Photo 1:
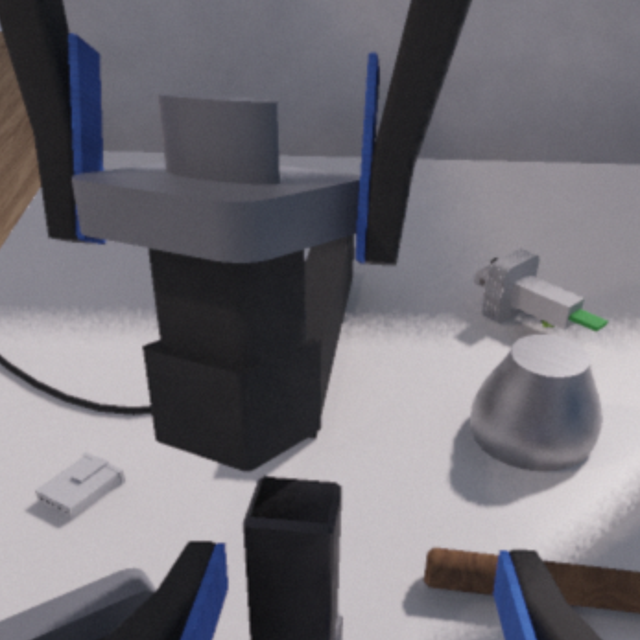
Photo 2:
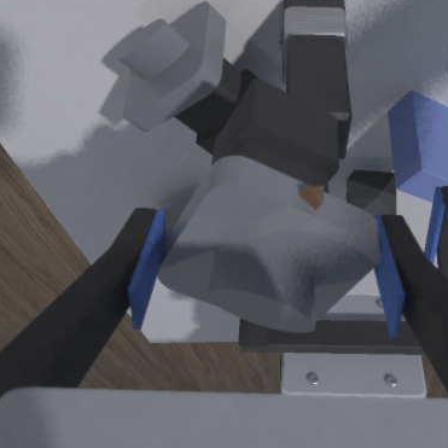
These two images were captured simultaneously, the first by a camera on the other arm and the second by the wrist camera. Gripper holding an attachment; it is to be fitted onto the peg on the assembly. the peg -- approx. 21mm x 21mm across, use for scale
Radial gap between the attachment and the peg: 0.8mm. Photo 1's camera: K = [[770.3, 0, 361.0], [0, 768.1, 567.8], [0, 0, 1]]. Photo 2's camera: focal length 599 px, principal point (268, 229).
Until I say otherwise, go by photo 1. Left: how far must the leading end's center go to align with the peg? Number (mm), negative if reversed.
-12

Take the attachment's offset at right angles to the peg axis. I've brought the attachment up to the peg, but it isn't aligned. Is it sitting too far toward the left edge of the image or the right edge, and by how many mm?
The left edge, 12 mm

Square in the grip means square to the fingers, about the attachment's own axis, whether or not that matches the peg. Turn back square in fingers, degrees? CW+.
-28°

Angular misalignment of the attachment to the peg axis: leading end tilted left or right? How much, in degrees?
Right, 1°

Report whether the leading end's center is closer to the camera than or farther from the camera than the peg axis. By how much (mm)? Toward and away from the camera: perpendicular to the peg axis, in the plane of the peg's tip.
Farther, 14 mm

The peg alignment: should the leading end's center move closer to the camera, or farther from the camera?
Closer

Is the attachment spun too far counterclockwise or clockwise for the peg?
Clockwise

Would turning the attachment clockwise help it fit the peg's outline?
No.

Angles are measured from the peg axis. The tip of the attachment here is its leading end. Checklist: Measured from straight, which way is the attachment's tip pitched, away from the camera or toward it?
The tip is pitched 4° toward the camera.

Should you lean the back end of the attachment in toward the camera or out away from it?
toward
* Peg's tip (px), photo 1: (294, 498)
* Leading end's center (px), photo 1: (239, 434)
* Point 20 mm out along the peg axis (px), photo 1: (293, 422)
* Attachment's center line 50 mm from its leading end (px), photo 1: (223, 207)
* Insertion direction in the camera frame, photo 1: [-0.05, 0.78, 0.63]
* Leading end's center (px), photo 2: (274, 131)
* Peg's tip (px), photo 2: (317, 139)
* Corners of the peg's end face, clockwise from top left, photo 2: (292, 118), (347, 120), (341, 159), (290, 158)
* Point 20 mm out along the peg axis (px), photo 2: (319, 182)
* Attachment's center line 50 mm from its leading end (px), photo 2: (266, 250)
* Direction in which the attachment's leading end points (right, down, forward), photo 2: [0.05, -0.72, 0.69]
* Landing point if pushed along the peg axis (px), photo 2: (275, 112)
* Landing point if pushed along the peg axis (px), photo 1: (242, 468)
